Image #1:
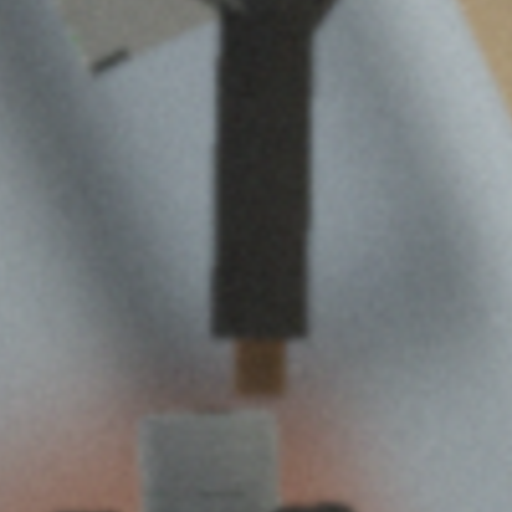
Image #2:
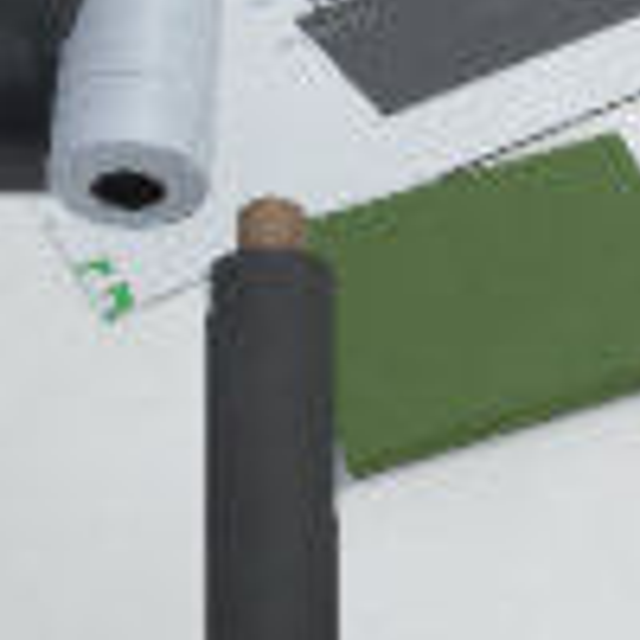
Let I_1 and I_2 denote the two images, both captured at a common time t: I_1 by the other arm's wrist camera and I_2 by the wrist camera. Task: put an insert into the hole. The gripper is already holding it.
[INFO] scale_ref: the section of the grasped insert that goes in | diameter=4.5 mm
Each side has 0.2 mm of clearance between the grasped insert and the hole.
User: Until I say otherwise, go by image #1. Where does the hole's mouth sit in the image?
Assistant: (207, 413)

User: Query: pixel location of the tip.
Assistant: (259, 395)

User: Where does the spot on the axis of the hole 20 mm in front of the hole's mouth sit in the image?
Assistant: (200, 156)

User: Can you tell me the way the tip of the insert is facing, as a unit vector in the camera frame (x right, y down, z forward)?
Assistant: [-0.01, 1.00, -0.02]

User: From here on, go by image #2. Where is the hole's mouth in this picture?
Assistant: (128, 190)

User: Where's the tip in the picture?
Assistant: (271, 212)

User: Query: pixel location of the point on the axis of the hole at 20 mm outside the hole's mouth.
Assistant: (110, 473)

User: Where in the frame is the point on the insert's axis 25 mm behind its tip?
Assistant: (271, 577)

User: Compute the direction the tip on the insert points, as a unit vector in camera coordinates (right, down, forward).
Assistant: [-0.09, -0.92, 0.39]

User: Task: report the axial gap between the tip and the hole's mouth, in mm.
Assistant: 1.0 mm

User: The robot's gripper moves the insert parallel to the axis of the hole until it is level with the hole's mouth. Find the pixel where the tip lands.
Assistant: (272, 198)

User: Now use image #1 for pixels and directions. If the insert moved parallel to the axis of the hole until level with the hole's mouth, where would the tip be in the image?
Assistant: (259, 408)

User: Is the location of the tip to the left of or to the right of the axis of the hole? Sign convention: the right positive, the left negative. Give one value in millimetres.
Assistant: 4.3

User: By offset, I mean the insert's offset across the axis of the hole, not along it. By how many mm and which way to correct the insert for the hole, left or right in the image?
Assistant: 4.3 mm left

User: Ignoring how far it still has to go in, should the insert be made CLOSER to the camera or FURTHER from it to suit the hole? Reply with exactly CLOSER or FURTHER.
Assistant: CLOSER

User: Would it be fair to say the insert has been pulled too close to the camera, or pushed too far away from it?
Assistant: pushed

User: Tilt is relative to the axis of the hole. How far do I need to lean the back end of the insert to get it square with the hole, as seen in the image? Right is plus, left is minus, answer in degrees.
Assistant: -2°
